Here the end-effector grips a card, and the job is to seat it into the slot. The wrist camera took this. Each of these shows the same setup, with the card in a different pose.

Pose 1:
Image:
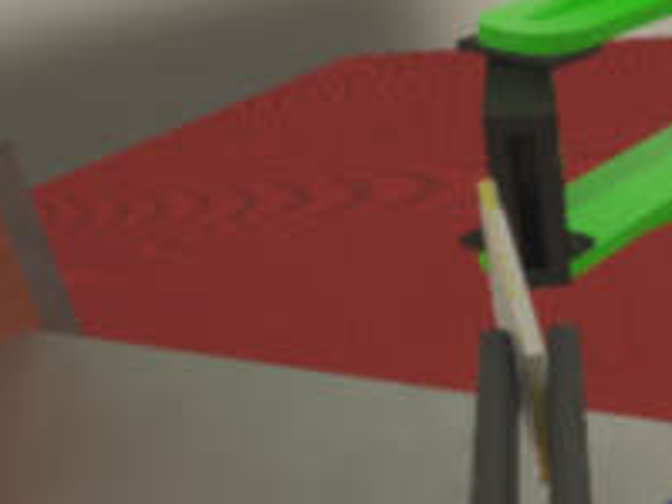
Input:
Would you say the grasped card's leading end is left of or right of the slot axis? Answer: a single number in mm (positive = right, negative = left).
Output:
-5.1

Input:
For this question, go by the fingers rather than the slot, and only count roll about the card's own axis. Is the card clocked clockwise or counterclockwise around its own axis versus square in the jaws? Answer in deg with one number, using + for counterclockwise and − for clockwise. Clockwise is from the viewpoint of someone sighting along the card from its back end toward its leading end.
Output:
-1
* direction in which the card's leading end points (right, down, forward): [-0.26, -0.59, 0.76]

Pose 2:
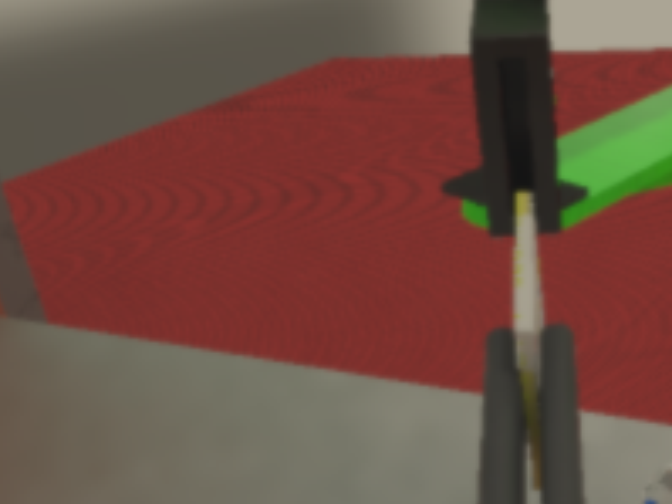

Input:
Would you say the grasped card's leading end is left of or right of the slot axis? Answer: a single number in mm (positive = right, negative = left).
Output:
+1.9

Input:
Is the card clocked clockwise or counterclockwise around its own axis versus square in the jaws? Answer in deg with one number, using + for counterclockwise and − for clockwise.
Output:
0
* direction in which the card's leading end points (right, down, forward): [-0.07, -0.46, 0.89]

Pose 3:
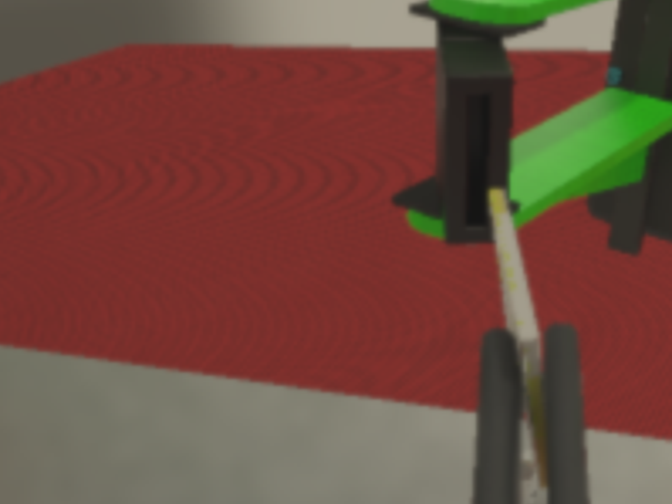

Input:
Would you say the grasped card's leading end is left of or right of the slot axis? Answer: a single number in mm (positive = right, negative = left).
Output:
+1.1

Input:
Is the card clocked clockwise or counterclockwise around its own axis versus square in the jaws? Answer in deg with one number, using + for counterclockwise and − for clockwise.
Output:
+1
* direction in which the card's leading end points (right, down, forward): [-0.20, -0.50, 0.84]

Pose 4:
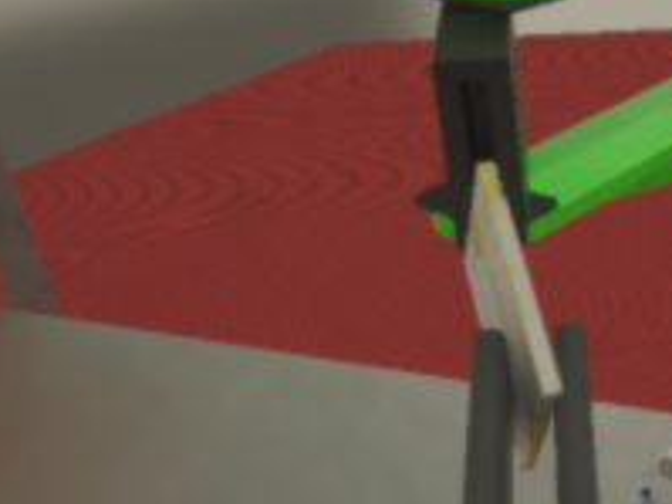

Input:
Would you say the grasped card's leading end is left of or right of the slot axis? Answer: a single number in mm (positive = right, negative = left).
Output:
0.0

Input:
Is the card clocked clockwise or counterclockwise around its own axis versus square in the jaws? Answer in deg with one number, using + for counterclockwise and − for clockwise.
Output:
-11
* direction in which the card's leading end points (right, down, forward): [-0.29, -0.80, 0.52]

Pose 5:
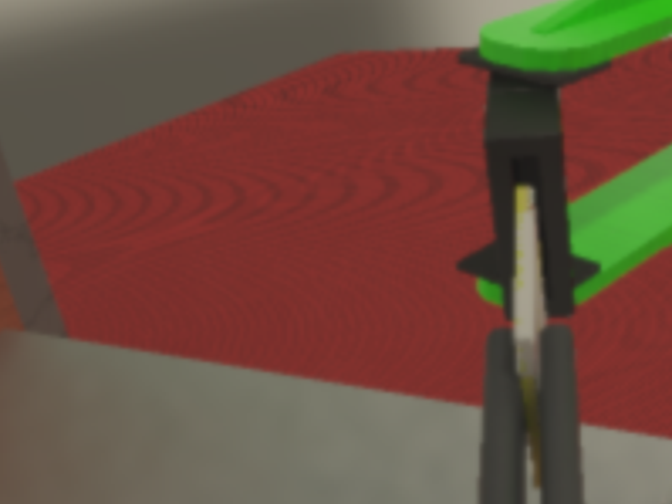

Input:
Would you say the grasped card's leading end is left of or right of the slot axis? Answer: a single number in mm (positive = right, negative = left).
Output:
0.0

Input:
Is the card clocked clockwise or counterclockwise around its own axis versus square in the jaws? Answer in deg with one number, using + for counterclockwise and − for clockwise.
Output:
0
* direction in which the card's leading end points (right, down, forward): [-0.06, -0.51, 0.86]
